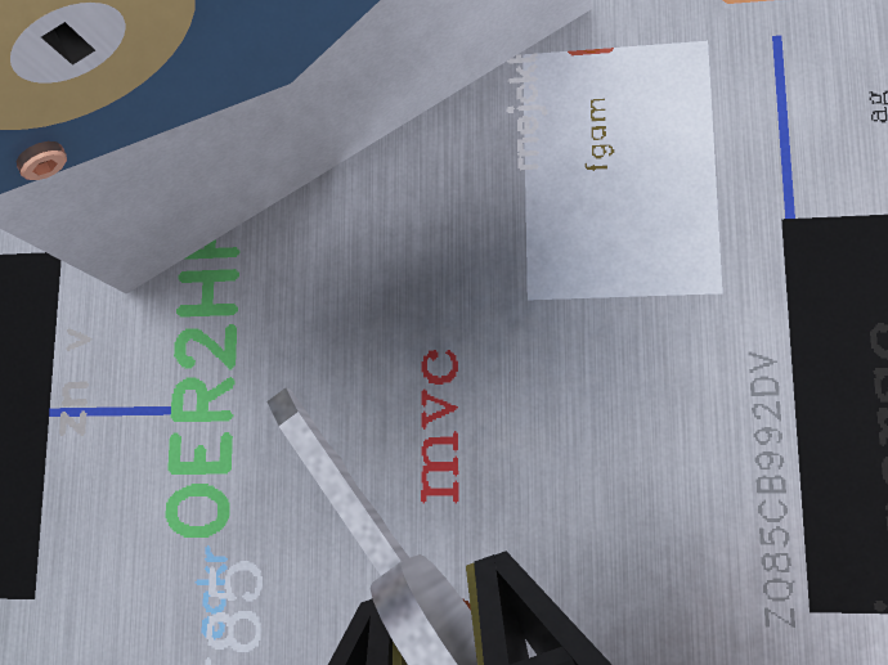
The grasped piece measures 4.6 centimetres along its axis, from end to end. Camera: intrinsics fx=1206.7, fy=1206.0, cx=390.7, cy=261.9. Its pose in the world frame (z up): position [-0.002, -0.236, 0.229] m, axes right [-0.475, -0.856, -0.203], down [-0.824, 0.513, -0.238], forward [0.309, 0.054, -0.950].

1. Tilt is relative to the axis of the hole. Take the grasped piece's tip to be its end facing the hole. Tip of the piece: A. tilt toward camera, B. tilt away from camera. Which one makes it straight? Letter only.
B

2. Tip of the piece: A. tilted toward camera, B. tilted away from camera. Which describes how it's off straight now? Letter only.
A

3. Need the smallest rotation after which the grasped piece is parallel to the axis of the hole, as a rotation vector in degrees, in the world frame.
[0, 4, -6]

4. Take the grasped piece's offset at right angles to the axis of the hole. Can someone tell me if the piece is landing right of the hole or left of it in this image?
It's landing right of it.

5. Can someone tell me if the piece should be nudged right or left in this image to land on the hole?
It should be nudged left.

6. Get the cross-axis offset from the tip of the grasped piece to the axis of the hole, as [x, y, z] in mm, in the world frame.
[0.0, 1.8, 2.6]

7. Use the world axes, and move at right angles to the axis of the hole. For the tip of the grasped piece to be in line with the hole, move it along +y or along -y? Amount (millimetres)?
1.8 mm +y

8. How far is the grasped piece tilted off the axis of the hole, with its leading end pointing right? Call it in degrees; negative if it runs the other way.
-7

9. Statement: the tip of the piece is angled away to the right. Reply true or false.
false

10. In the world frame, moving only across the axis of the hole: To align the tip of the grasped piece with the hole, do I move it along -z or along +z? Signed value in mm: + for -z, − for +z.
-2.6
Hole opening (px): [68, 43]
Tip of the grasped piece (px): [278, 395]
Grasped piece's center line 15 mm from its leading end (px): [370, 528]
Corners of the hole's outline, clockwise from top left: [40, 36], [64, 21], [95, 50], [72, 64]
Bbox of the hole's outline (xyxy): [40, 21, 95, 64]
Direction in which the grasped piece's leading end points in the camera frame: [-0.58, -0.78, 0.24]
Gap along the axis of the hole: 43.1 mm
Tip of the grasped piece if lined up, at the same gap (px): [254, 401]
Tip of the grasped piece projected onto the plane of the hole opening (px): [94, 45]
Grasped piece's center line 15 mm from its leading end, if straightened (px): [353, 537]
